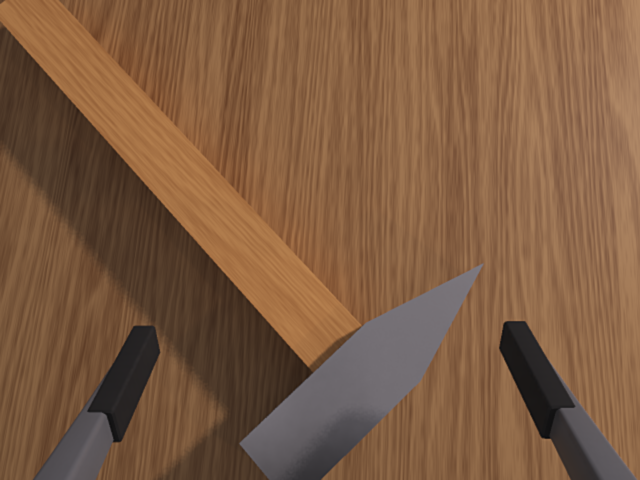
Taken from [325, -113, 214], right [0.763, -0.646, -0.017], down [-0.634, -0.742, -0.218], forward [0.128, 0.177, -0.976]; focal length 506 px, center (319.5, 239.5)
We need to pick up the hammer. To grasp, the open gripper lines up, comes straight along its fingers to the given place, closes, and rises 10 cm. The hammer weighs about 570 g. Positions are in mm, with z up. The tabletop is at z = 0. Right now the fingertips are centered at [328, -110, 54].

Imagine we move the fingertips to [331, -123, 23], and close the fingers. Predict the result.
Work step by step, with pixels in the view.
Open fingertips: [213, 364] and [503, 361]
Their height above the table: 23 mm
Way in: clear.
The fingers overlap it by 9 mm from their tips.
They meet a corner or a slope.
That's too steep for friction to hold.
Answer: It slips out of the fingers as they lift.

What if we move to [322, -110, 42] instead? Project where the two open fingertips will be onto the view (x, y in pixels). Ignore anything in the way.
[155, 352] and [474, 348]

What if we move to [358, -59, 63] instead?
[132, 153] and [465, 147]
